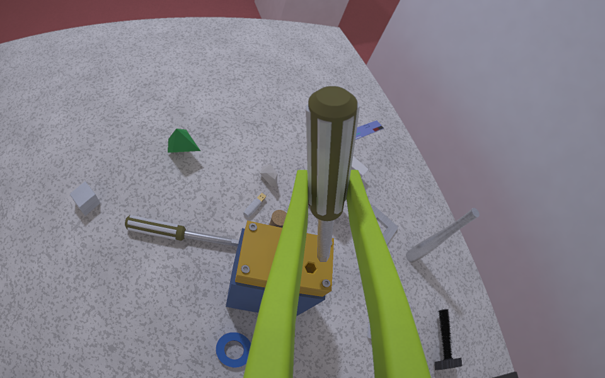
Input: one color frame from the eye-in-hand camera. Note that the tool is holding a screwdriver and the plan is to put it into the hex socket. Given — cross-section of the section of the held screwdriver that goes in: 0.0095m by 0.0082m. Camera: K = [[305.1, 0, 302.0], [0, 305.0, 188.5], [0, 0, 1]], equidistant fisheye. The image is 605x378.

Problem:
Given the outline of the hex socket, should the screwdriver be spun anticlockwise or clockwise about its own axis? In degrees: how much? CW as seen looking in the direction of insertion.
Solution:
Clockwise, 4°
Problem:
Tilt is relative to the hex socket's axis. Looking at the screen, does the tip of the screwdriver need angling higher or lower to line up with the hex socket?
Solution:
Higher
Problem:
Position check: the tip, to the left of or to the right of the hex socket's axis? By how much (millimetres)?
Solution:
Right, 3 mm
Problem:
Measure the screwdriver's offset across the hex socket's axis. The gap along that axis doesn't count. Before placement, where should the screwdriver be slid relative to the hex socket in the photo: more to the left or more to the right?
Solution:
It should be slid more to the left.
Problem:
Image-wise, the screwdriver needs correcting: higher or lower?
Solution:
Lower
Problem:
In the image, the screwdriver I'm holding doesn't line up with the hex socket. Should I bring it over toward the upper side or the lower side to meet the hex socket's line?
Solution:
lower
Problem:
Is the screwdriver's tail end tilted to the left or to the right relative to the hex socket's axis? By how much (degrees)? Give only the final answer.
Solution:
Left, 18°
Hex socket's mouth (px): (311, 267)
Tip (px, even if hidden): (323, 257)
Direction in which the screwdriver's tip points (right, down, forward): [0.03, 0.58, 0.81]
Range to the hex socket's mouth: 24.9 cm
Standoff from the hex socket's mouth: 22 mm
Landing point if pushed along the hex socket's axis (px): (314, 266)
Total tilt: 18°
